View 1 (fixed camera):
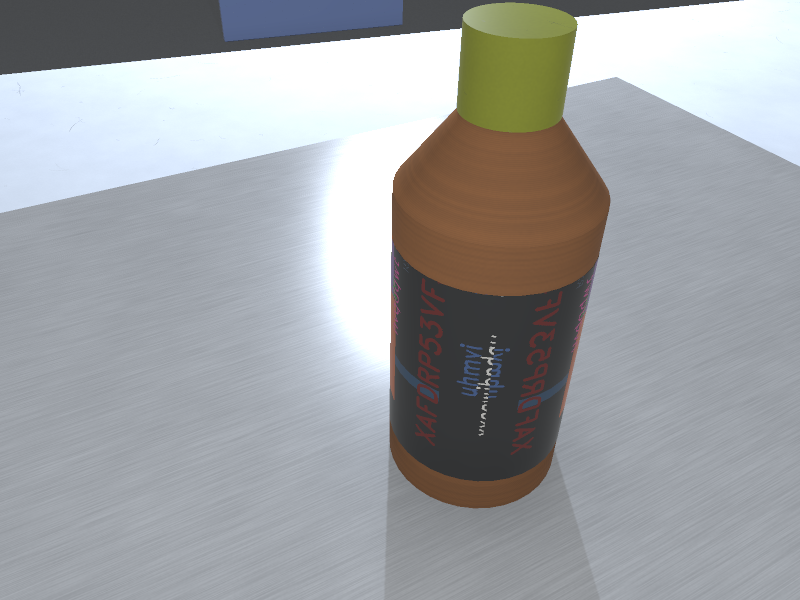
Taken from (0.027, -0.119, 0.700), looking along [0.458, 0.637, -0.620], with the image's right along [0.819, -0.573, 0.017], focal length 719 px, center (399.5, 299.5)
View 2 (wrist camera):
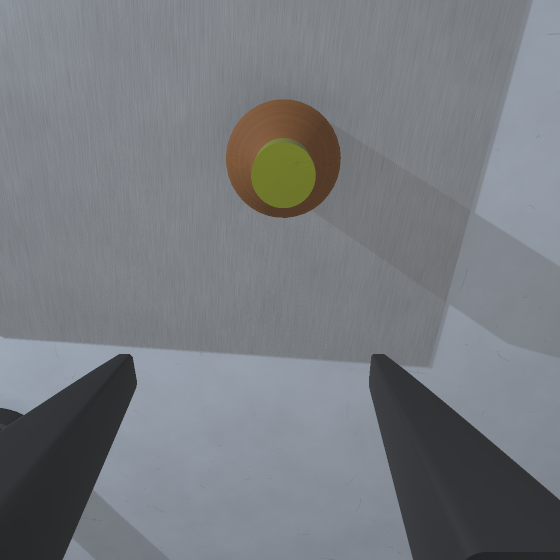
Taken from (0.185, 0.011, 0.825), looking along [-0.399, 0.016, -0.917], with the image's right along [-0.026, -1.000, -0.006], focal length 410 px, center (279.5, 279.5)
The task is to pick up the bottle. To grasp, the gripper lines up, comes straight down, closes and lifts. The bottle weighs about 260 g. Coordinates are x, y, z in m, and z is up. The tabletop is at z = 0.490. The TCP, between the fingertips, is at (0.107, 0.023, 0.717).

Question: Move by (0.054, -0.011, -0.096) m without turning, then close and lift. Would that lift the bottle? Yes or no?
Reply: Yes
